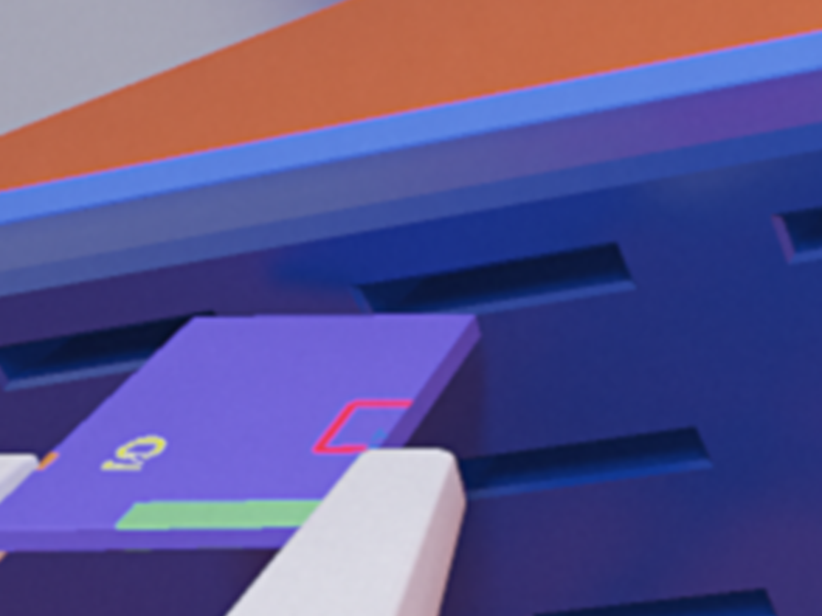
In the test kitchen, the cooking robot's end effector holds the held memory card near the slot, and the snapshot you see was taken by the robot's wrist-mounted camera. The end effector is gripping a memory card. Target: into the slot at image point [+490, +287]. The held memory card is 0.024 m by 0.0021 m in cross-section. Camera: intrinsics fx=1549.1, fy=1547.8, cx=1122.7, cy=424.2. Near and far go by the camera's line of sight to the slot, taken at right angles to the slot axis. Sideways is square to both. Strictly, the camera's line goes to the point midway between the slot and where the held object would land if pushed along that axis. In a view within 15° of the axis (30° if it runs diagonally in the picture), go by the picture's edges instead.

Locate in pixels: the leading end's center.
(339, 325)
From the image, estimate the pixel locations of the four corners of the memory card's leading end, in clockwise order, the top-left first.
(195, 316), (475, 313), (480, 334), (203, 338)
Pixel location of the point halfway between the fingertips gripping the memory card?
(208, 474)
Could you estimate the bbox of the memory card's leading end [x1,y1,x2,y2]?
[195, 313, 480, 338]
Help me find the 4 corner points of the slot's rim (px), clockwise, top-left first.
(356, 291), (613, 248), (628, 283), (374, 325)
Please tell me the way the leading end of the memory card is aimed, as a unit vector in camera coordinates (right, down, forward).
[-0.03, -0.52, 0.86]
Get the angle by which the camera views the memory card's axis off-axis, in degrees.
36°
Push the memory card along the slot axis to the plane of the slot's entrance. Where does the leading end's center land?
(359, 308)
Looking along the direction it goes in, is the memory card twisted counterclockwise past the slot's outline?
No.
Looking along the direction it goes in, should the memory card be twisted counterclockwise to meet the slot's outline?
Yes.
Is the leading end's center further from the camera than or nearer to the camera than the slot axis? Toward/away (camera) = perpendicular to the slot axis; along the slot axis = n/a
Further
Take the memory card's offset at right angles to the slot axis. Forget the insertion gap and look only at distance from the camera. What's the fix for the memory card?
Move it toward the camera.
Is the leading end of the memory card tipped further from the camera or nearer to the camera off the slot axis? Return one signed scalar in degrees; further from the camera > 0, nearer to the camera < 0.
7
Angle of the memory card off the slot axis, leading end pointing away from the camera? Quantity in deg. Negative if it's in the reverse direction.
7
